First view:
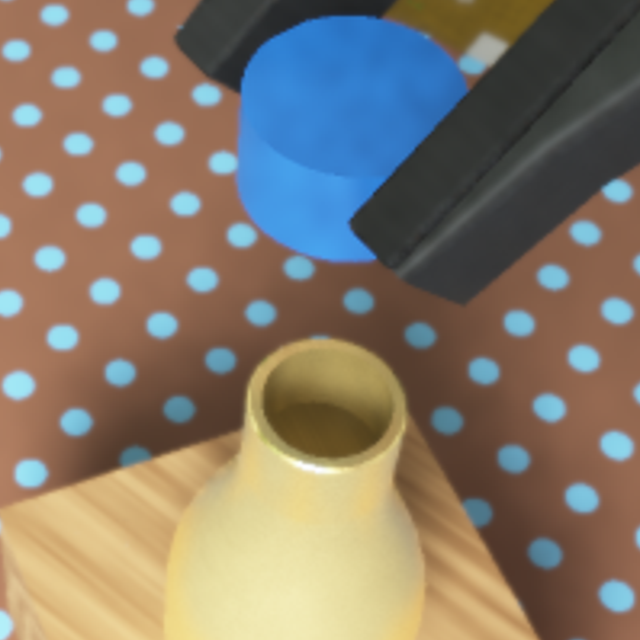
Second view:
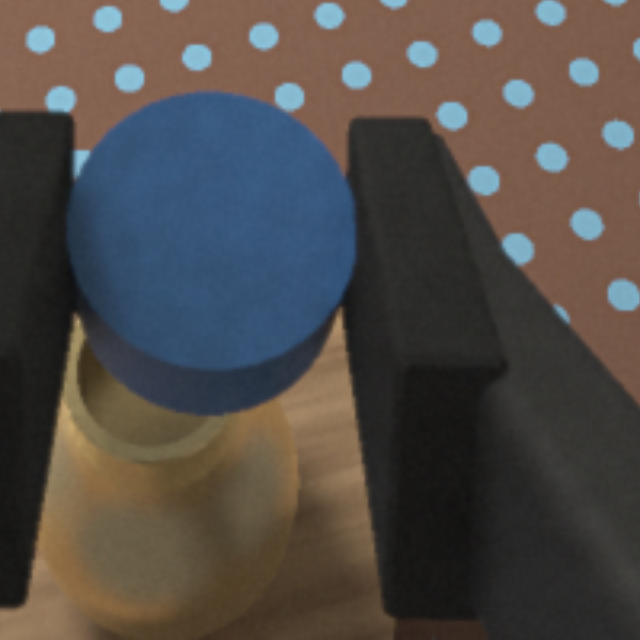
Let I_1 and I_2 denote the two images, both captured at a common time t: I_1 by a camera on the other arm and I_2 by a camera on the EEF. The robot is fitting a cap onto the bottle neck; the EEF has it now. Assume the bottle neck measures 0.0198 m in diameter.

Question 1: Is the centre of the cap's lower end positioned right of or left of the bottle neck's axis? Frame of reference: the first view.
Left

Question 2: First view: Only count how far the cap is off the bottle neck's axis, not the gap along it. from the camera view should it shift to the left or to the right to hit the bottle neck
to the right

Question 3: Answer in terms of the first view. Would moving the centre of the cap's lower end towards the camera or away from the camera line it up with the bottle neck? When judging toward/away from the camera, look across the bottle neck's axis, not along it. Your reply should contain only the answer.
Towards

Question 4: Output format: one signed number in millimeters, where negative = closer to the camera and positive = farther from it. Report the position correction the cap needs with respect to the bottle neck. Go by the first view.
-5.9

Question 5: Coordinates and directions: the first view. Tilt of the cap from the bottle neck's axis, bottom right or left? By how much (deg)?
Right, 1°
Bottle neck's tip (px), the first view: (327, 402)
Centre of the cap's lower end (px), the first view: (343, 180)
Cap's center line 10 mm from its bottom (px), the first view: (351, 118)
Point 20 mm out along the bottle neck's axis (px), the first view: (344, 309)
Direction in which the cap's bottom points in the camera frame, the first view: [0.04, 0.62, 0.78]
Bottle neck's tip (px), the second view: (151, 369)
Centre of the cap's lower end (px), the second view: (206, 280)
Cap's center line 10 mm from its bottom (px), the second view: (210, 239)
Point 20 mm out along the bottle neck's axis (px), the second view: (145, 309)
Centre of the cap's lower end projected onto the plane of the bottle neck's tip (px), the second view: (205, 392)
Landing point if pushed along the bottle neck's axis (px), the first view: (313, 360)
